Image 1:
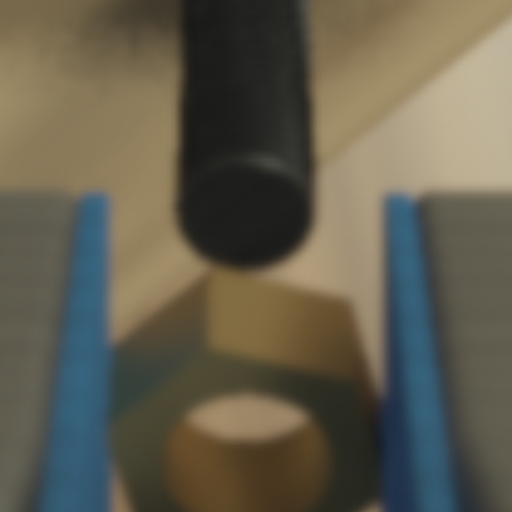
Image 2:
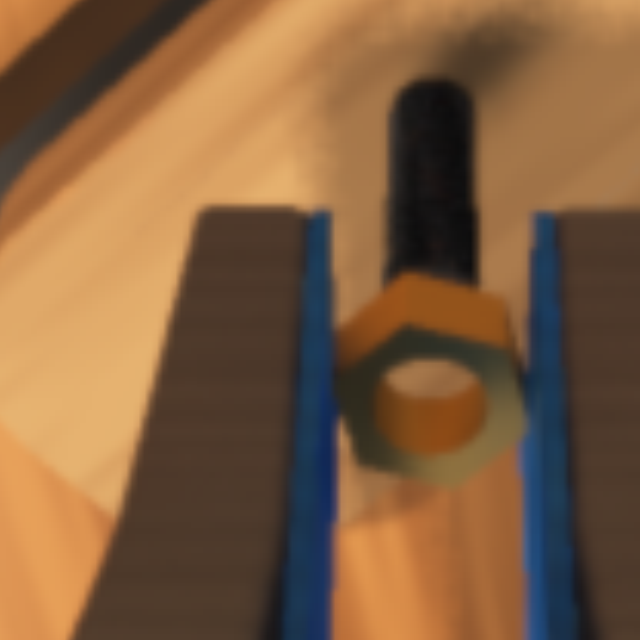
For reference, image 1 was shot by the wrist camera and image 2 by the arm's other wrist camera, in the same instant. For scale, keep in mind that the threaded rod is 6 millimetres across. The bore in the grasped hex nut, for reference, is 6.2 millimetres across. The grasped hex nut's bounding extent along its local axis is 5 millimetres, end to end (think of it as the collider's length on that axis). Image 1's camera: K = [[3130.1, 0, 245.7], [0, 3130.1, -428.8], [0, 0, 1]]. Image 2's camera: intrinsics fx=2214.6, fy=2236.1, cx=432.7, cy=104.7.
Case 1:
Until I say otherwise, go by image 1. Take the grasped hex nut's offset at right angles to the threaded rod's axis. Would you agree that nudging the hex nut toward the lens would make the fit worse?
No

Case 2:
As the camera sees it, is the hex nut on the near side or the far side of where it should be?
the far side
